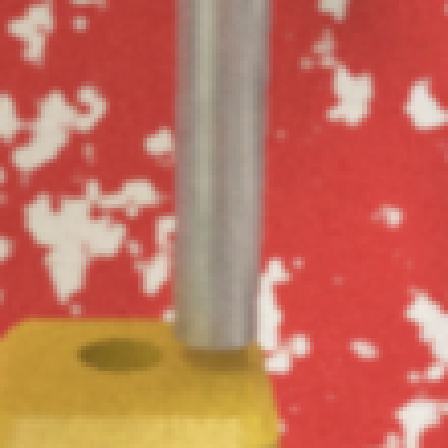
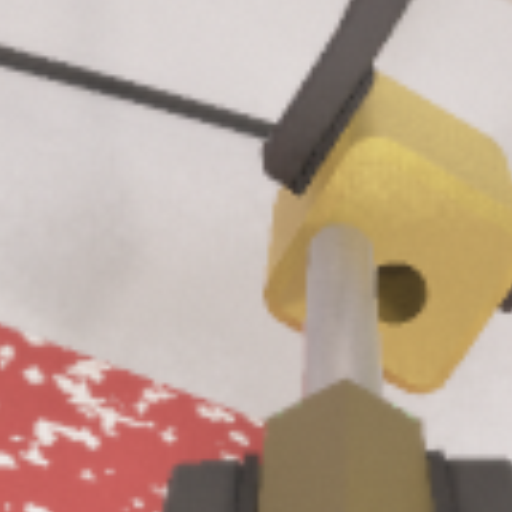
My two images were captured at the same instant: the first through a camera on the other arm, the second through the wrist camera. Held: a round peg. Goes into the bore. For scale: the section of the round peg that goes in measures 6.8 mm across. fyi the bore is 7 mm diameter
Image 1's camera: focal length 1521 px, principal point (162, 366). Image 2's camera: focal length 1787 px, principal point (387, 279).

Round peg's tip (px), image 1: (215, 333)
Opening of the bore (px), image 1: (120, 354)
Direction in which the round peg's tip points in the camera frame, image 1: [-0.01, 0.92, 0.40]
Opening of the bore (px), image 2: (395, 293)
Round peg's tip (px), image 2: (340, 255)
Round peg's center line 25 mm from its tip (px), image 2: (341, 338)
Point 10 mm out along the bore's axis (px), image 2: (398, 325)
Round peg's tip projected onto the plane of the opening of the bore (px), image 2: (340, 247)
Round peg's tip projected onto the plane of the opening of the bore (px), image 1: (214, 362)
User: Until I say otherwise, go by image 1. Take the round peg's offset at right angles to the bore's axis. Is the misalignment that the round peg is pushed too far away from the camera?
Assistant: No
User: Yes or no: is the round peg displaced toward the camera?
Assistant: Yes
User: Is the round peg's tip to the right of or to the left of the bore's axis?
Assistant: Right
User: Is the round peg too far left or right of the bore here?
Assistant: right
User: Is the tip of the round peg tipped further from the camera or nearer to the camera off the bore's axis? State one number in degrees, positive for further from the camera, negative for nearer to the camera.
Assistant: 0.0
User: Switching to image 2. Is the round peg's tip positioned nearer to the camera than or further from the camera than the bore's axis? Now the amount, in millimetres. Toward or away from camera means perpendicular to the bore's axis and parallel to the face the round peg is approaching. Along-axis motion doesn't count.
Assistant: Nearer, 5.5 mm
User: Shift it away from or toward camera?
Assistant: Away
